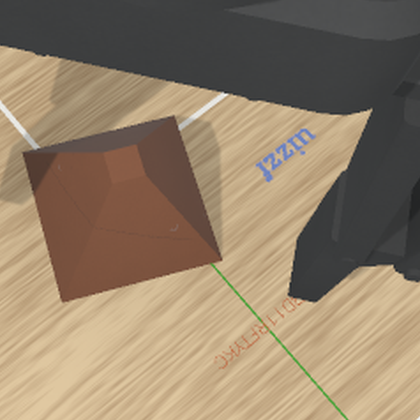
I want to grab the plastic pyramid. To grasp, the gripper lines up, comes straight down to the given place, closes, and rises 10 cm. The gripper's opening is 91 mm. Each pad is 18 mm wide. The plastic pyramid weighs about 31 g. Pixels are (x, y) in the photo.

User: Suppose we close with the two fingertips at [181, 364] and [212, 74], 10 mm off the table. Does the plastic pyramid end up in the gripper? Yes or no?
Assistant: No
